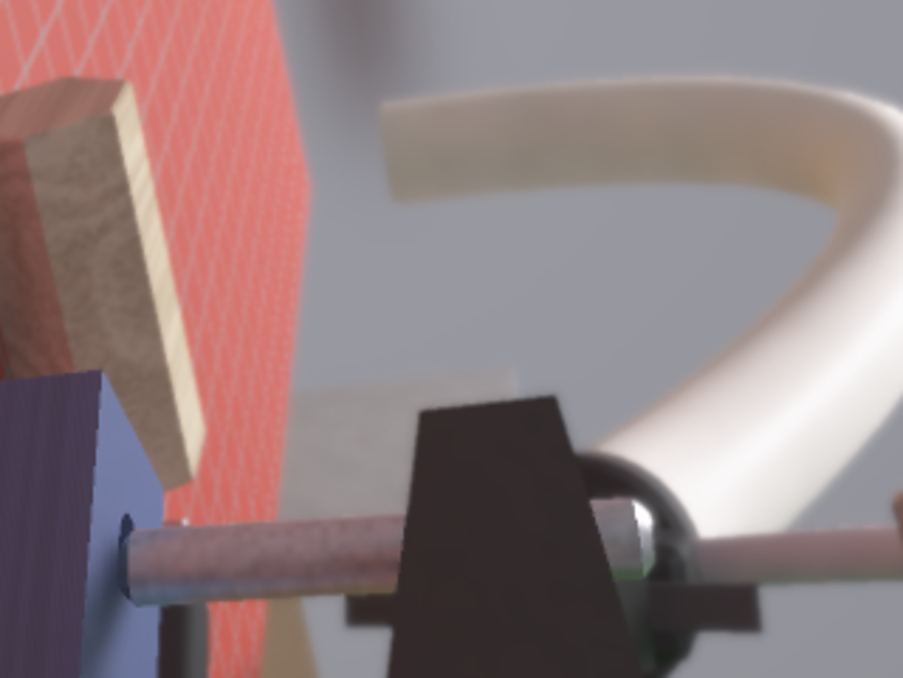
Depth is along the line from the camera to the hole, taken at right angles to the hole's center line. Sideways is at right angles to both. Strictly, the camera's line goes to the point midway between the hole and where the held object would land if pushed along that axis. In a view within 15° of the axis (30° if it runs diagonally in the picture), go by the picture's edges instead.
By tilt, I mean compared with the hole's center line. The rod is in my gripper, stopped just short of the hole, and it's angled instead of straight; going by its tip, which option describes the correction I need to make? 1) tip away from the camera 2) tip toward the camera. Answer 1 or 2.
1
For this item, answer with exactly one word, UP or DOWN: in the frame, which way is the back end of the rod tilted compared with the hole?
DOWN
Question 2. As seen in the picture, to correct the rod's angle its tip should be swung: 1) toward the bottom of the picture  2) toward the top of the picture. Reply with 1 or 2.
1
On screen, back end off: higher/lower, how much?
Lower, 2°
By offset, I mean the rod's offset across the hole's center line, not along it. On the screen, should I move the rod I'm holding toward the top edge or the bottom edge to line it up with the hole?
top
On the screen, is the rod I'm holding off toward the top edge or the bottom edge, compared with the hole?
bottom
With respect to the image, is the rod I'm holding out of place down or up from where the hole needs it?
down
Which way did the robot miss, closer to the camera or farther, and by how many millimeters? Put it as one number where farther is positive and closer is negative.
-3.0 mm
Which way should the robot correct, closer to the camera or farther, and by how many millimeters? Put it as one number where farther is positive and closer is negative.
+3.0 mm
